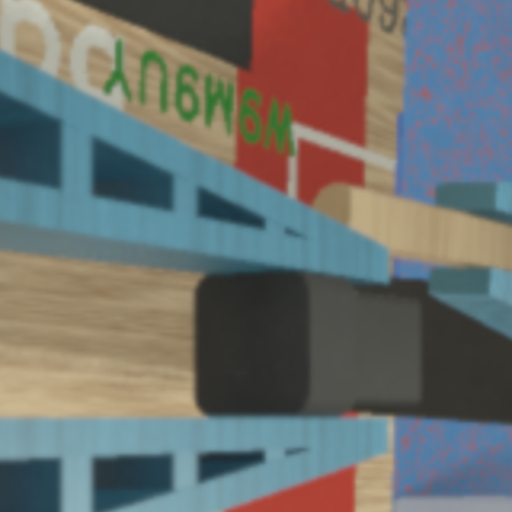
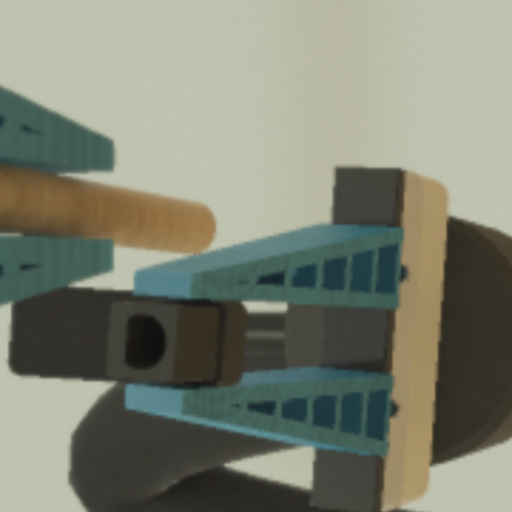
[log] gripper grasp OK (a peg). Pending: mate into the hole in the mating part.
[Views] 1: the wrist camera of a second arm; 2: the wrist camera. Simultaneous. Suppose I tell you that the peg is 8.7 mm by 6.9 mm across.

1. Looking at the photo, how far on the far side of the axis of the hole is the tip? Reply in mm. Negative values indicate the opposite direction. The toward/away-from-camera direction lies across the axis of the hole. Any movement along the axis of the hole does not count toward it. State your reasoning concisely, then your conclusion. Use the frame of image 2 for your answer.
Tip at (192, 228), hole at (141, 341)
Gap along the axis ≈ 10.6 mm
Pushed straight in, it lands at (221, 232)
Its miss has a component of 72.4 px closer to the camera
Scale that way ≈ 5.17 px/mm
Offset = 72.4 / 5.17 = 14.0 mm
Answer: -14.0
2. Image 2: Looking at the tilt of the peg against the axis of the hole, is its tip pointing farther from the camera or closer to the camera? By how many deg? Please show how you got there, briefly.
If it were straight, the peg would be seen about 27° from end-on
It's seen about 27° from end-on
Its tail end leans 27 - 27 = 0°
Answer: 0°
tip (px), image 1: (335, 214)
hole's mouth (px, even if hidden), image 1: (376, 353)
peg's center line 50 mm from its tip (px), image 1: (506, 250)
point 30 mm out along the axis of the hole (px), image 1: (490, 360)
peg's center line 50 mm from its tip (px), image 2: (17, 200)
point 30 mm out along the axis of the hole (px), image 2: (46, 343)
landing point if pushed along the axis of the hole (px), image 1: (288, 204)
